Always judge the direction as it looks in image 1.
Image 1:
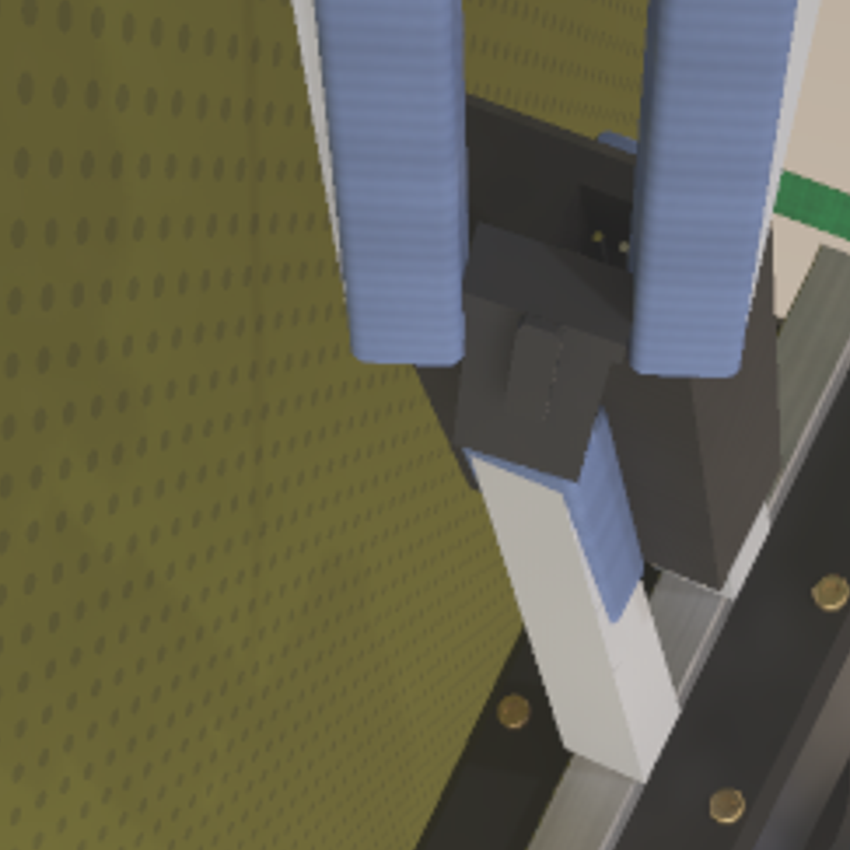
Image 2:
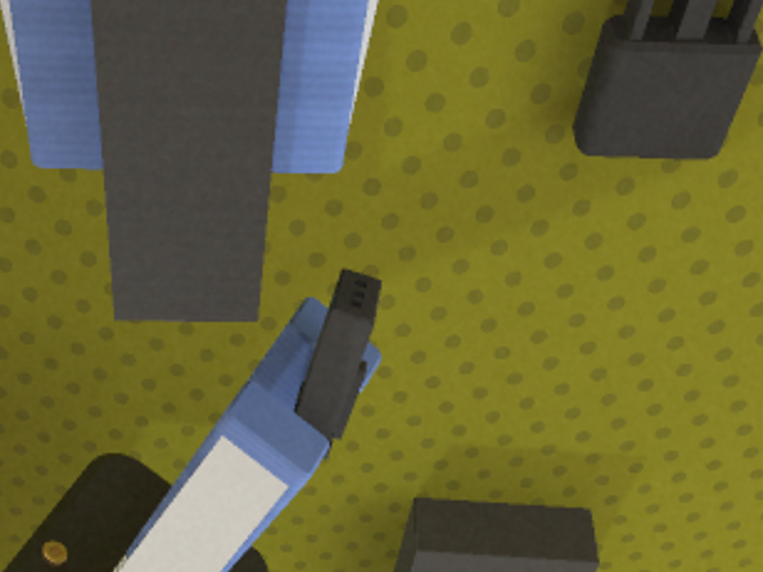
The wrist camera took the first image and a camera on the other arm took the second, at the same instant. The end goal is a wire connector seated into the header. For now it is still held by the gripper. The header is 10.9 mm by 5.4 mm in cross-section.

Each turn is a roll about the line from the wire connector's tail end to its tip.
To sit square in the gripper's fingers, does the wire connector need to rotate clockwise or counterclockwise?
Counterclockwise
